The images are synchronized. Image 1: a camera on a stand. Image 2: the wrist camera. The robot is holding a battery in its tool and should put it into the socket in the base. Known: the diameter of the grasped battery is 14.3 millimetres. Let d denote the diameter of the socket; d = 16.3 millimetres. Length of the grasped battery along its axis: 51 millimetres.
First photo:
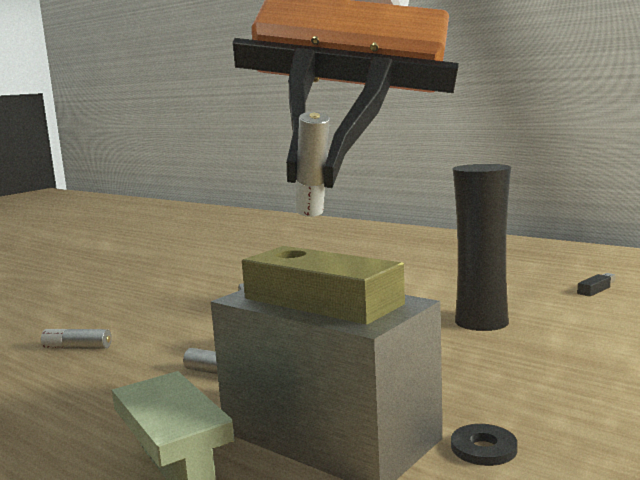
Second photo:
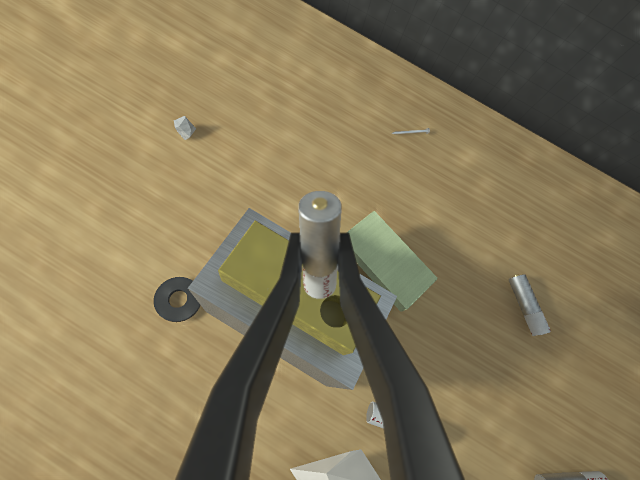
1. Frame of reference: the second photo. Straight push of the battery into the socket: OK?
No. Swing the battery's back end 9° to the right and 17° toward the bottom of the picture, pivoting on its leading end. Shift the battery 12.4 mm to the right and 6.9 mm toward the bottom of the picture. Then push it straight in.
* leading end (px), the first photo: (309,210)
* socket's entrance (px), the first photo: (291,254)
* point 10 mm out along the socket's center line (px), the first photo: (289,235)
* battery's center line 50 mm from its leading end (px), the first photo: (314,117)
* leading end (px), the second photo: (320,284)
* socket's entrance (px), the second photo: (336,311)
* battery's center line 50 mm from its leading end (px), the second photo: (320,204)
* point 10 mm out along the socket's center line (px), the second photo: (340,307)
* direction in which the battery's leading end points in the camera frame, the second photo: [0.00, 0.63, 0.78]
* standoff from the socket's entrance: 24.7 mm
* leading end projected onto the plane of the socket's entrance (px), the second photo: (311,296)
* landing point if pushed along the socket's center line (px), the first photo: (311,257)
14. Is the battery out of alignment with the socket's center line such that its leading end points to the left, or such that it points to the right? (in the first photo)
left
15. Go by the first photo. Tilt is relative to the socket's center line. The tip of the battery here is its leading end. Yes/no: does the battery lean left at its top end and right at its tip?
no
